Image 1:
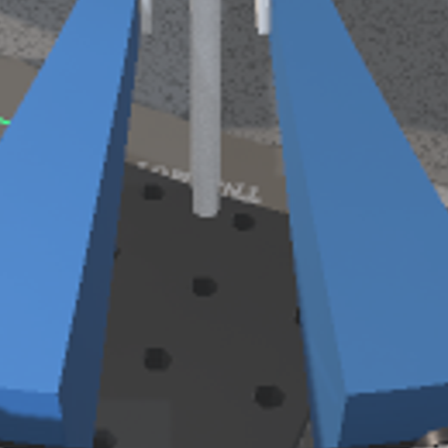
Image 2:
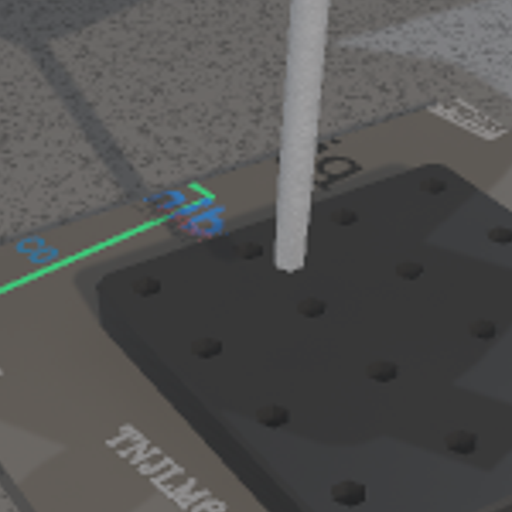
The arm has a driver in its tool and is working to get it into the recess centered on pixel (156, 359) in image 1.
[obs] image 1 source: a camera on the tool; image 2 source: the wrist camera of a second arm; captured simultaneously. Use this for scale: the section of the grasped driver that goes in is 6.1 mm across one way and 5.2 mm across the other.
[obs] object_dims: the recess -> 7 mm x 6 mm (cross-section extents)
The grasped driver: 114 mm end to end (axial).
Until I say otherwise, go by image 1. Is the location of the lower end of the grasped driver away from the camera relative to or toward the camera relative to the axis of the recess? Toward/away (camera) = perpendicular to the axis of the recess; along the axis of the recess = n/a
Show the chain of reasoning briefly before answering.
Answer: Image 1: tip at (205, 210), recess at (156, 359)
Image 2: tip at (288, 262), recess at (409, 270)
Let g be the gap along the axis, d the offset away from image 1's camera, and s the offset to the right in image 1
s ≈ 6.5 mm
In image 1 it looks 36.8 mm out along the axis: 0.57 g + 0.82 d - 0.02 s = 36.8
In image 2 it looks -0.4 mm out along the axis: 0.83 g - 0.48 d + 0.29 s = -0.4
Solving: g = 16.6 mm, d = 33.5 mm
=> Away

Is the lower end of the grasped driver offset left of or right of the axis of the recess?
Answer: Right

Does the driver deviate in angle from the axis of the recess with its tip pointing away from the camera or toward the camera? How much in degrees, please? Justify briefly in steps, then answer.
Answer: If it were straight, the driver would be seen about 45° from end-on
It's seen about 47° from end-on
Its tail end leans 47 - 45 = 2° away from the camera, so its tip points toward the camera
=> Toward, 2 deg

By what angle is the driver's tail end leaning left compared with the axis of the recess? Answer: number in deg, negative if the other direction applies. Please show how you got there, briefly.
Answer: Tip at (205, 210)
50 mm back along its center line: (205, 33)
If it were straight, that would be at (227, 39)
The difference has a component of 22.1 px left
At about 5.06 px/mm, that's 22.1 / 5.06 = 4.4 mm
Its tail end leans asin(4.4 / 50) = 5° that way, so its tip points right
=> 5

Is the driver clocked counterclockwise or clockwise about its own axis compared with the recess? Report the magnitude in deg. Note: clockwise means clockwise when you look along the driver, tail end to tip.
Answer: Hard to tell from this view: probably between 18 deg clockwise and 20 deg counterclockwise. A closer look or another angle would help.
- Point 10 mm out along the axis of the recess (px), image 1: (159, 333)
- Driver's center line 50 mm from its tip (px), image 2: (308, 22)
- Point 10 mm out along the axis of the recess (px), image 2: (413, 229)
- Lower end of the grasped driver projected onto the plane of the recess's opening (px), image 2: (287, 333)
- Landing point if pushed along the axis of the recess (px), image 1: (199, 256)

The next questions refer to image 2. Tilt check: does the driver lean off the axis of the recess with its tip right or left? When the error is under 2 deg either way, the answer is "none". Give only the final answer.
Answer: Left

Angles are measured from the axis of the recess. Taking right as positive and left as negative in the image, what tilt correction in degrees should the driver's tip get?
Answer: 3°
